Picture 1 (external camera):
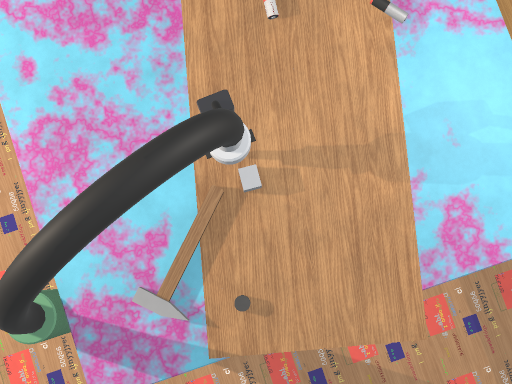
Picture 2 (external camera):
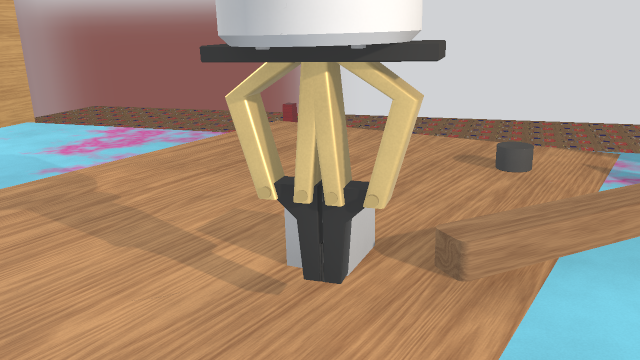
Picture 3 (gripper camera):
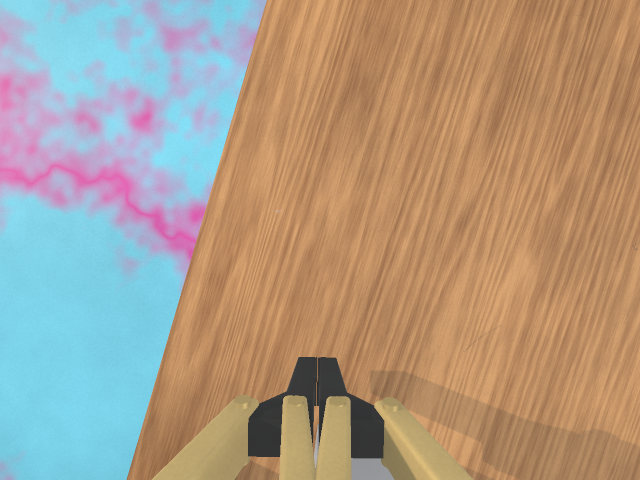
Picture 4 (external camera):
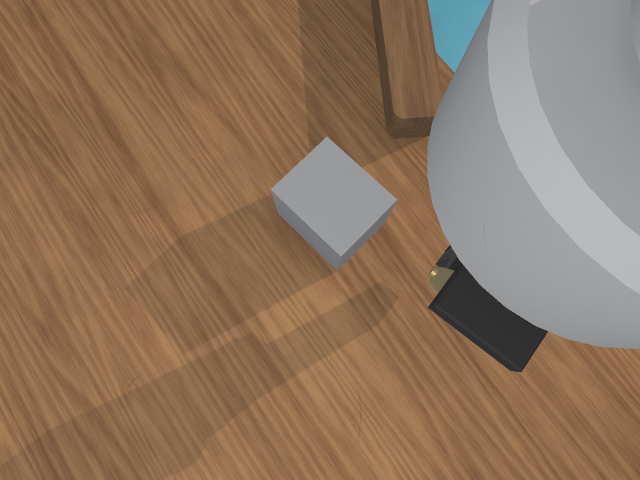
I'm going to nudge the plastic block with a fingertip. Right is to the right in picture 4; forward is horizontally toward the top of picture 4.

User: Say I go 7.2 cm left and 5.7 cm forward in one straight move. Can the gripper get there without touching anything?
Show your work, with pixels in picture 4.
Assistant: Path of the gripper's tip: (455, 258) to (288, 133)
Height above the table: 1.6 cm to 1.6 cm
After 2.8 cm, a finger hits the plastic block at (396, 200).
Answer: No.
